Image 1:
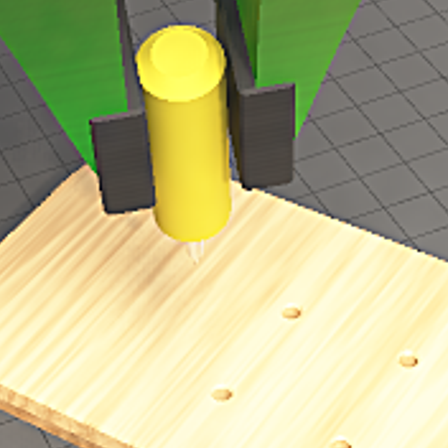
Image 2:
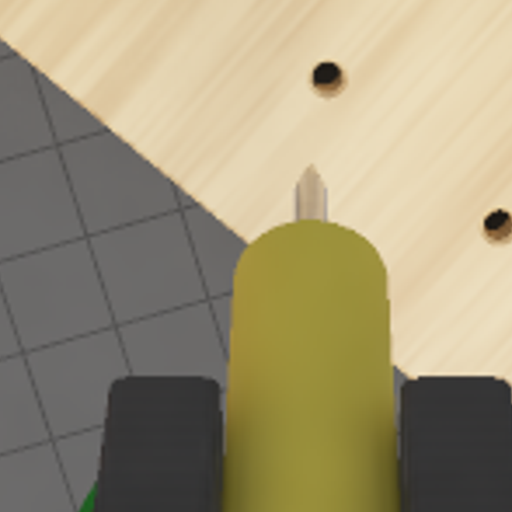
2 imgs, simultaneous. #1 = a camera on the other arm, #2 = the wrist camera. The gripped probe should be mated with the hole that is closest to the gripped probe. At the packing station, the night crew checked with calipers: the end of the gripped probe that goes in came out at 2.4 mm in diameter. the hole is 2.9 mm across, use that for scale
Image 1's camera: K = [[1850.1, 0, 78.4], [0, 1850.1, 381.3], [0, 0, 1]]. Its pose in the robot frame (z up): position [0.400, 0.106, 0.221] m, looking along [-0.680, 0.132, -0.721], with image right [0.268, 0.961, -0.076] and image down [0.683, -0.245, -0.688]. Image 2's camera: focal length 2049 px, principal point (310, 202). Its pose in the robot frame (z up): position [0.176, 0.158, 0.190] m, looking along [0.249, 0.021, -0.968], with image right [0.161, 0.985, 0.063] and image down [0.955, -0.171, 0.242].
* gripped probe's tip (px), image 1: (196, 262)
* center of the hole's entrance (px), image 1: (222, 392)
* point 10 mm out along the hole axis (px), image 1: (220, 347)
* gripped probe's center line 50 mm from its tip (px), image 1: (180, 65)
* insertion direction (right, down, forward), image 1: [0.08, 0.69, 0.72]
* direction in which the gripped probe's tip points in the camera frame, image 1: [0.10, 0.41, 0.91]
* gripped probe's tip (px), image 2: (310, 164)
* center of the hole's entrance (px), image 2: (327, 77)
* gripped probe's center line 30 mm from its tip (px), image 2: (310, 414)
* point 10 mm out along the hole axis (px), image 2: (336, 99)
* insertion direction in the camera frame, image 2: [-0.06, -0.24, 0.97]
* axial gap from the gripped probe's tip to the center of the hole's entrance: 29 mm
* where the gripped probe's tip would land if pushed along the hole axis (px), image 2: (290, 91)
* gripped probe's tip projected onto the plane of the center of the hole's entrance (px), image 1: (202, 401)
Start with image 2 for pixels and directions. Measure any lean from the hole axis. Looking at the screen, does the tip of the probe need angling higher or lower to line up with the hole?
Lower
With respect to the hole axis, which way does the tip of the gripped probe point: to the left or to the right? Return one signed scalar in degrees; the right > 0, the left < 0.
+3
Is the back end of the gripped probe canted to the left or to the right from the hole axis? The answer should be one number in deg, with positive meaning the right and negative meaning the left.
-3
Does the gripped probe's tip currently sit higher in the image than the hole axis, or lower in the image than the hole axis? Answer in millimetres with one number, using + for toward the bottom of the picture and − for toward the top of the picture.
+1
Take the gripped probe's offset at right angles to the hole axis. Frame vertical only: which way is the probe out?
Toward the bottom
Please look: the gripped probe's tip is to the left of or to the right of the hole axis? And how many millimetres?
left, 3 mm
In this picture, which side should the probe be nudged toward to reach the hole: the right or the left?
It should be nudged toward the right.
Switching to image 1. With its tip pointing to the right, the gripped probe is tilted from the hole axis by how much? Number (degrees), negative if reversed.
+1
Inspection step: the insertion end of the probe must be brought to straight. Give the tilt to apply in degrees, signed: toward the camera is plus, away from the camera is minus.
19°
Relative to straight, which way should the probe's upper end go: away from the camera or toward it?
Its upper end should go away from the camera.
